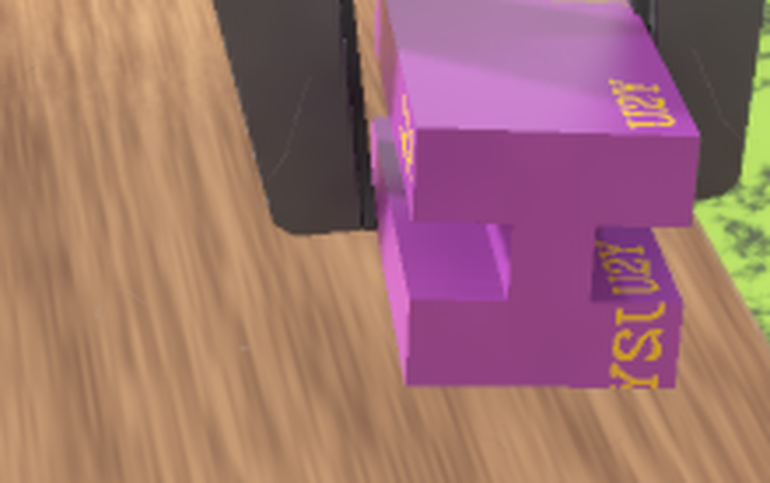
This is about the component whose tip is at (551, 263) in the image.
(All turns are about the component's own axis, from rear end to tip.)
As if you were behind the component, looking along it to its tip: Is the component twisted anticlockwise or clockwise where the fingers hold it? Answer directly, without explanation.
anticlockwise
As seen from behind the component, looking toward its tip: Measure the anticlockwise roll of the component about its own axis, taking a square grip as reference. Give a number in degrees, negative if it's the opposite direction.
7.2
